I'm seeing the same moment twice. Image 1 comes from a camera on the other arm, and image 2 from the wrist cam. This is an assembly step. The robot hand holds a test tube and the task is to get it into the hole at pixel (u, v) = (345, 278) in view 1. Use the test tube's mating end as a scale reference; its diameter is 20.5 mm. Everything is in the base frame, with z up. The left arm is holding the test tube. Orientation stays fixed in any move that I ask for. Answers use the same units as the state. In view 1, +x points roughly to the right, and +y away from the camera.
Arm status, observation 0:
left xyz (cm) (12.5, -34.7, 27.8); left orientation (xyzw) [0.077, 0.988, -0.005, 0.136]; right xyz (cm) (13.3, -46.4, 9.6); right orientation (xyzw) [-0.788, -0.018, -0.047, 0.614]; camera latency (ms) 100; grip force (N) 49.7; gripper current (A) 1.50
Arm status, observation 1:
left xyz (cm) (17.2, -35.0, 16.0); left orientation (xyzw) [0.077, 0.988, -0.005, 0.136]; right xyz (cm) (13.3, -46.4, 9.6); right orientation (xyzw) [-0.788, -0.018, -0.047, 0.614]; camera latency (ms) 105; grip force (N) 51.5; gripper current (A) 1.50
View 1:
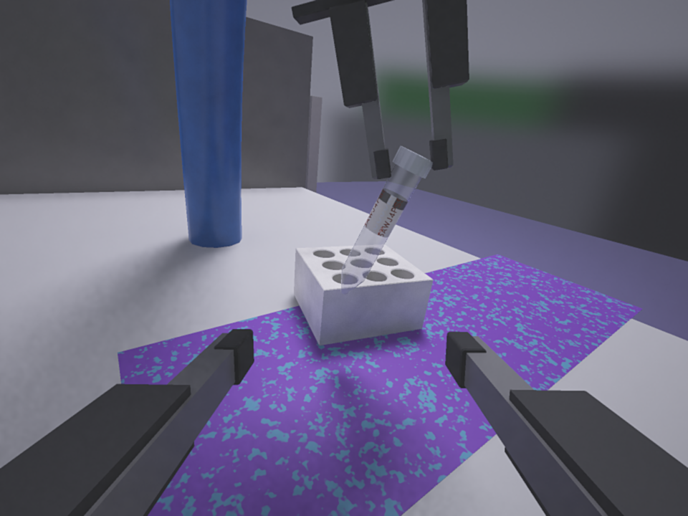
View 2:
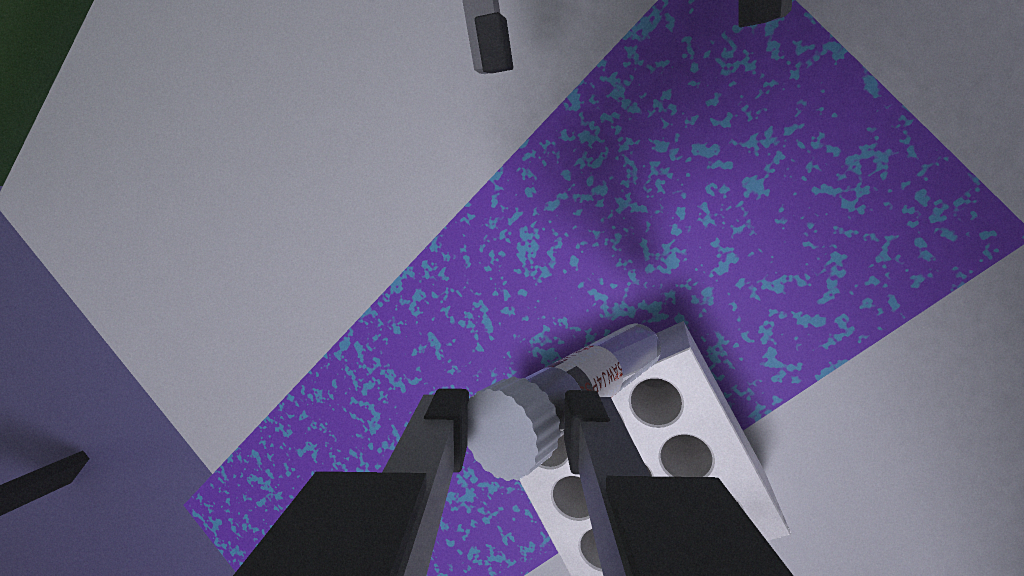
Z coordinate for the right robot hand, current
9.6

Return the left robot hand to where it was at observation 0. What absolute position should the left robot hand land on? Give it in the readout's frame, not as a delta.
(12.5, -34.7, 27.8)

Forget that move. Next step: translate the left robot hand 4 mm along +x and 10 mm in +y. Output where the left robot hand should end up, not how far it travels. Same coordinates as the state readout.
(17.6, -34.0, 16.0)
